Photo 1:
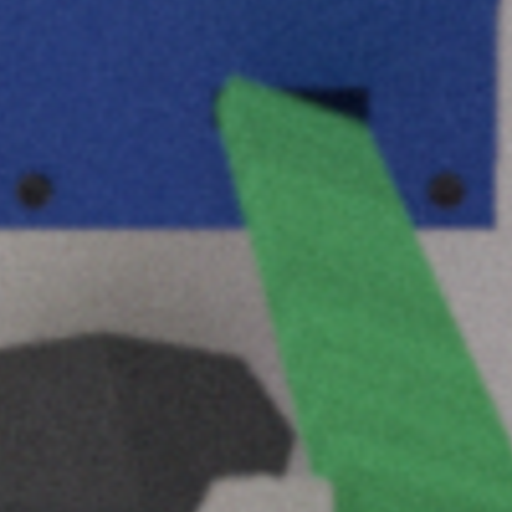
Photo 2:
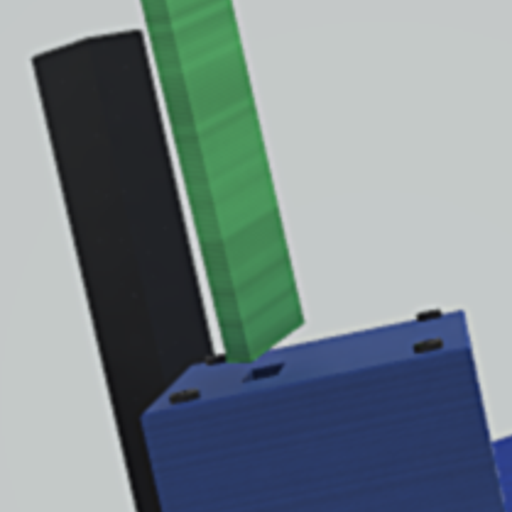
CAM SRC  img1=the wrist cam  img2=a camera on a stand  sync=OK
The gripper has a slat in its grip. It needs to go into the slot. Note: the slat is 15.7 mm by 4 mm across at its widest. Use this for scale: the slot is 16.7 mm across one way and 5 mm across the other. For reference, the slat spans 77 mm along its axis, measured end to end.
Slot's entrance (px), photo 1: [290, 110]
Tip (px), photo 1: [291, 115]
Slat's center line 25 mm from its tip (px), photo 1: [337, 243]
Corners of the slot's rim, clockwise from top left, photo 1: [211, 89], [369, 89], [369, 131], [213, 132]
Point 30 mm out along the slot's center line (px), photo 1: [277, 269]
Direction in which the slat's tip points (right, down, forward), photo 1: [-0.14, -0.30, 0.94]
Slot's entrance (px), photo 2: [263, 372]
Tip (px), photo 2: [267, 343]
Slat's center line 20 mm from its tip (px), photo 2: [235, 209]
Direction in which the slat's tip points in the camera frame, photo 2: [0.20, 0.93, 0.32]
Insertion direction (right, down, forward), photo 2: [0.21, 0.97, 0.12]
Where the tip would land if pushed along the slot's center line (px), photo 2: [273, 370]
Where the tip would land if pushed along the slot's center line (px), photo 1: [292, 98]

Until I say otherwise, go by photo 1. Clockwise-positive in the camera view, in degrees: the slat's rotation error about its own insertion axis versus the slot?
27.9°

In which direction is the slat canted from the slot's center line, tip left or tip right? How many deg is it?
11.6° left

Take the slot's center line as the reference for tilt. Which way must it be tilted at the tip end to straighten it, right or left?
right

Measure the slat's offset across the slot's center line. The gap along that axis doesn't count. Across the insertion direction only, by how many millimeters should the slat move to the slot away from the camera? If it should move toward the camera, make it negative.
+1 mm

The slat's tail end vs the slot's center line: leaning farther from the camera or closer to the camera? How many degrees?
1.8° closer

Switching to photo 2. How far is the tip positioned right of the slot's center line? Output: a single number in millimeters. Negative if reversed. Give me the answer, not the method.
1

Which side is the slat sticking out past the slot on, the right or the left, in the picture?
right

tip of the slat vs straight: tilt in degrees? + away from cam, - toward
+11.7°
